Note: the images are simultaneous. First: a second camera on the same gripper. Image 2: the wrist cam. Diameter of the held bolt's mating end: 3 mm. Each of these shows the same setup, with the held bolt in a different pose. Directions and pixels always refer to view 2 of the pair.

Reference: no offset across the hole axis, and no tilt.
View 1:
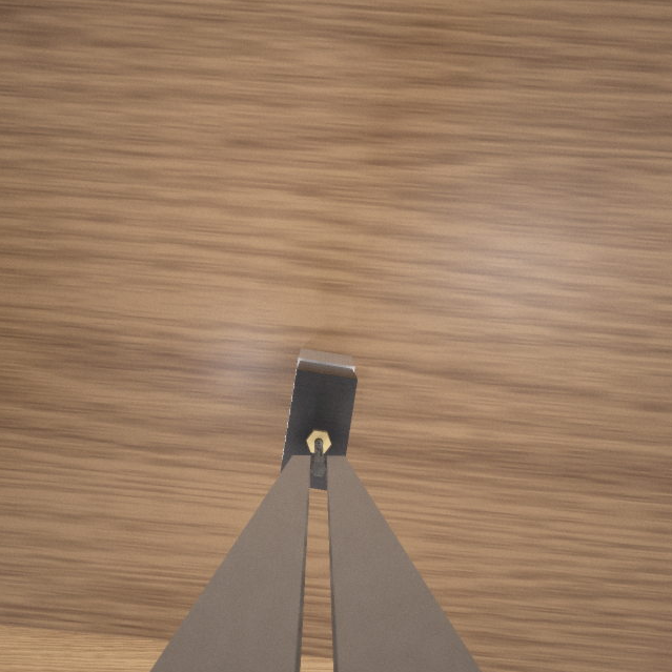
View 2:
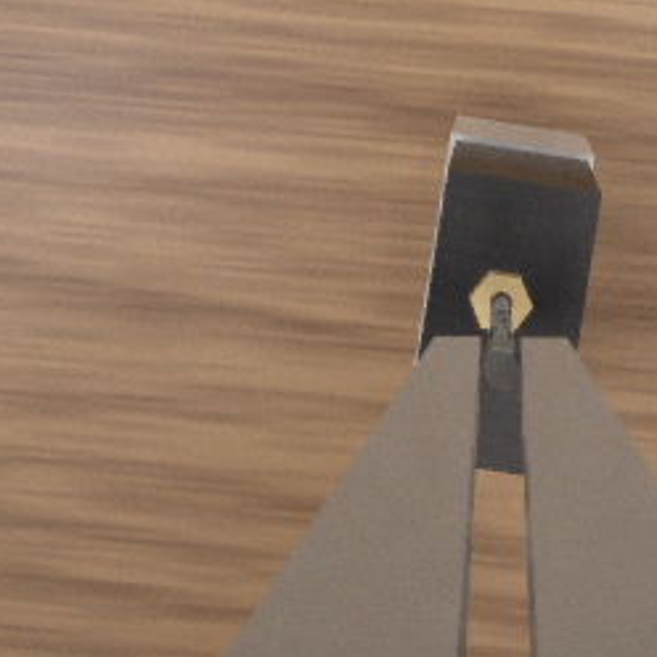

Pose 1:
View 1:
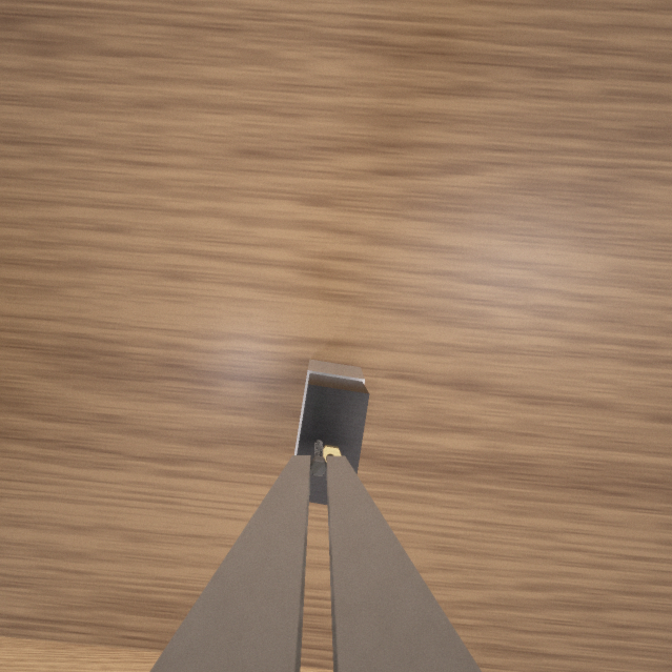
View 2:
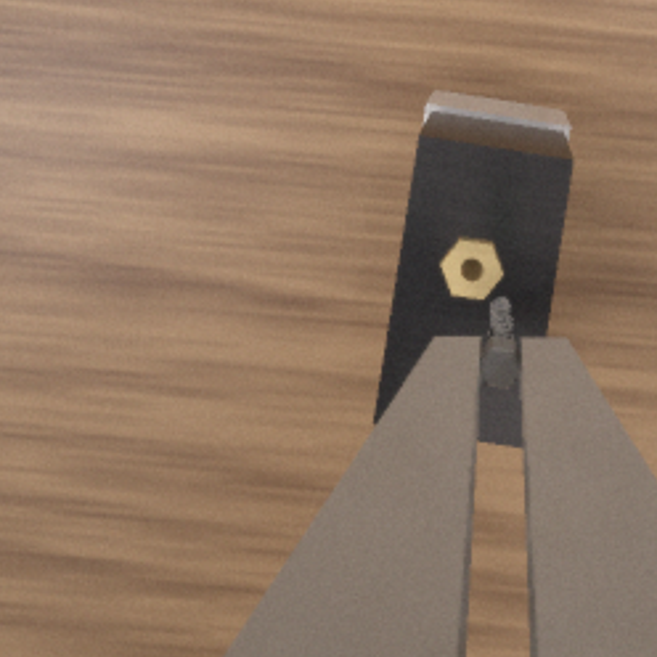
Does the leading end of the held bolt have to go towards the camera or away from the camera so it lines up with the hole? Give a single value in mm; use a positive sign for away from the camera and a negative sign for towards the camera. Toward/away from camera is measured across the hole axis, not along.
-4.8
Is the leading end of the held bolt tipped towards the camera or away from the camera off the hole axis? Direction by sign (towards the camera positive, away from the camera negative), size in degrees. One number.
0
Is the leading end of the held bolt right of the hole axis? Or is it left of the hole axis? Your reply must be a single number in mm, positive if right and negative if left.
4.3
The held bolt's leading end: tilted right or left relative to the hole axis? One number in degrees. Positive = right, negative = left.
0
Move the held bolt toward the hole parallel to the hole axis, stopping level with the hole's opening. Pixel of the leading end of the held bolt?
[501, 306]
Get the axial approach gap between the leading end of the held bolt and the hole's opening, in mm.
0.2

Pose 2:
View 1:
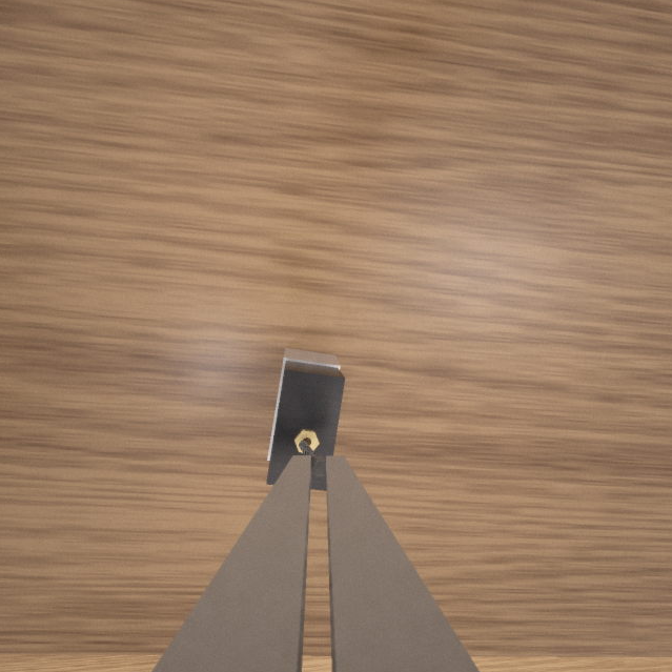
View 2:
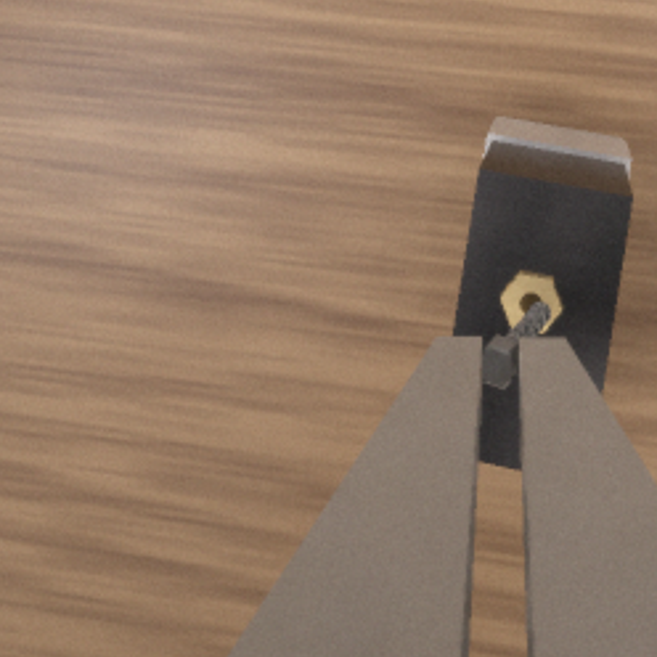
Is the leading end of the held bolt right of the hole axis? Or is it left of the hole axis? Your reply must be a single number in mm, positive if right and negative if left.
1.6
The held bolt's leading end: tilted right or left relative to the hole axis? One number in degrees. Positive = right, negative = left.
16
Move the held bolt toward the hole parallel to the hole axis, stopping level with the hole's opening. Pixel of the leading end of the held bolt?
[542, 305]
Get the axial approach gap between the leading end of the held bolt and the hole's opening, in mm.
2.1

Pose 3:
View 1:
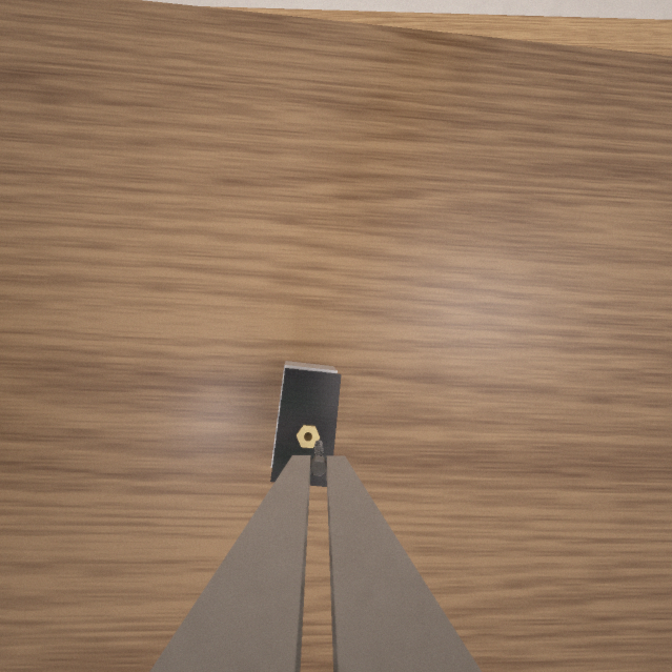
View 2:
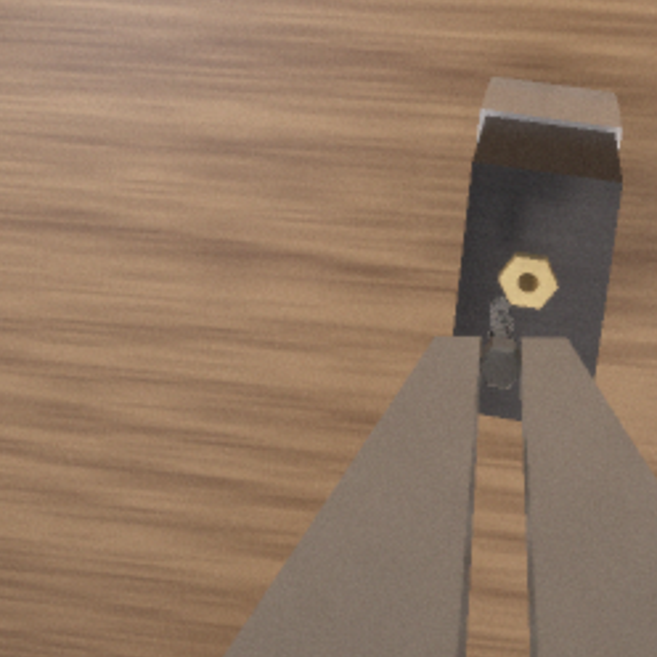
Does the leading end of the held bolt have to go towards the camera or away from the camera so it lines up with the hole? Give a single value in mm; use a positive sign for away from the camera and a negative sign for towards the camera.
0.5
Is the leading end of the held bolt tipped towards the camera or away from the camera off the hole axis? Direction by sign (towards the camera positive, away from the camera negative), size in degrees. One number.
-10
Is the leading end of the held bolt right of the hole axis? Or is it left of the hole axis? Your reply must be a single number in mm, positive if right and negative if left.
-3.5
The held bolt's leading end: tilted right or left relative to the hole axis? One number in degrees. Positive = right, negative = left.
-4
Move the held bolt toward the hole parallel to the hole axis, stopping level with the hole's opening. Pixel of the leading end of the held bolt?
[505, 276]
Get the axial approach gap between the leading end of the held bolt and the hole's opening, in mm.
7.6
